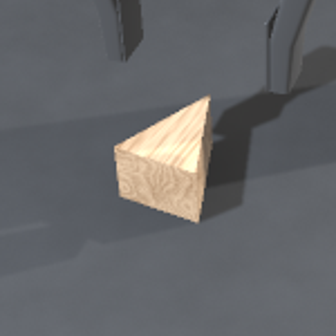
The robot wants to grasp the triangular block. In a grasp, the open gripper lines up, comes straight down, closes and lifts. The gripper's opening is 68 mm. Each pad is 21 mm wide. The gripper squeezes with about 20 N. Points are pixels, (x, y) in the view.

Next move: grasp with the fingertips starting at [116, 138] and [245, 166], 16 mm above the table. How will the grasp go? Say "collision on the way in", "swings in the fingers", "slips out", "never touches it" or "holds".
holds
